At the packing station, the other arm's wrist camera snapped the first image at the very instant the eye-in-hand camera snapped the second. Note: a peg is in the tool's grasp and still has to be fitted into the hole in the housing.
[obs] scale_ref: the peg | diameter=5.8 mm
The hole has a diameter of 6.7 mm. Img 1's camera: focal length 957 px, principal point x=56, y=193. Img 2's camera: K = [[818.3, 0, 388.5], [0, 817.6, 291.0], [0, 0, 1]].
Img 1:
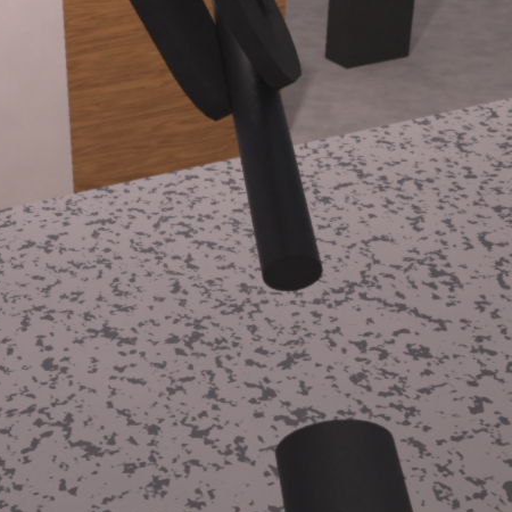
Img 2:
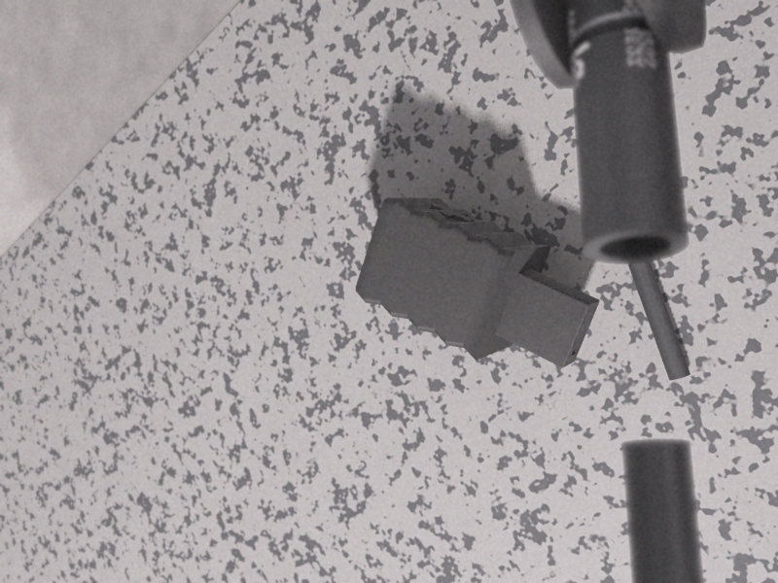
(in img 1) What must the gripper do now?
It's lined up and straight, so slide it straight in.
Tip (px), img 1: x=292, y=273
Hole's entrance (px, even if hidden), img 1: x=334, y=448
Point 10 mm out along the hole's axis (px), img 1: x=312, y=348
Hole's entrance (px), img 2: x=635, y=247
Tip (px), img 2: x=655, y=442
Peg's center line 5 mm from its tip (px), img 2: x=660, y=500
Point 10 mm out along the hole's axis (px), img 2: x=643, y=348
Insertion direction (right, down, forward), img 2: [0.01, -0.96, 0.29]
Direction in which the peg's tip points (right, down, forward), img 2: [0.01, -0.96, 0.29]
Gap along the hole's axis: 18.7 mm
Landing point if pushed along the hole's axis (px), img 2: x=638, y=247
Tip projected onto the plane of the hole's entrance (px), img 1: x=329, y=448
